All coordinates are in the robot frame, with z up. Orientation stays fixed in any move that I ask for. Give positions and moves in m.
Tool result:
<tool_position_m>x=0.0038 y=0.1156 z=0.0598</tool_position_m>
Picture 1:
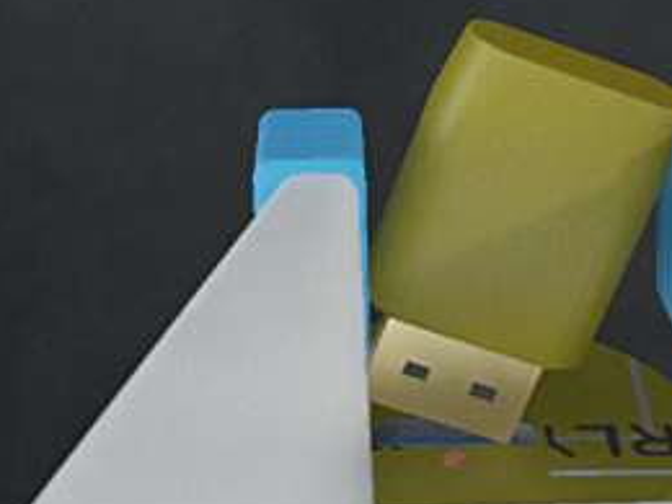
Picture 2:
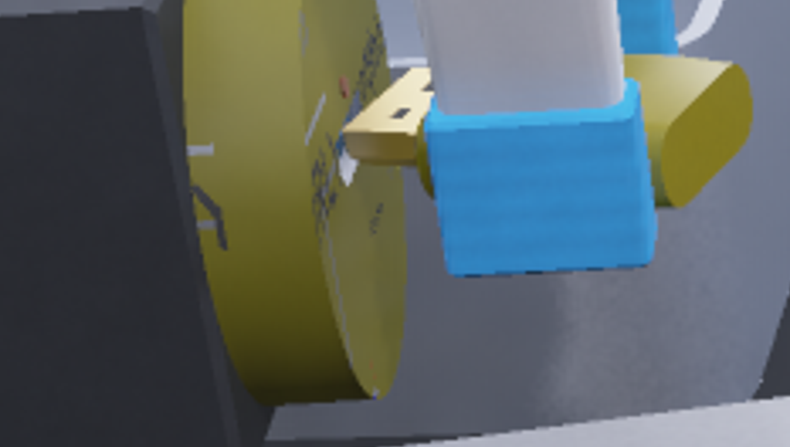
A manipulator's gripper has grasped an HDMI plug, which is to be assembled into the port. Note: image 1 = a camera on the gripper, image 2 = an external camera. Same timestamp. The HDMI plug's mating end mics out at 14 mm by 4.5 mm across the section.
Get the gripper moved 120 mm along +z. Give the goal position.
x=0.0038 y=0.1156 z=0.1798
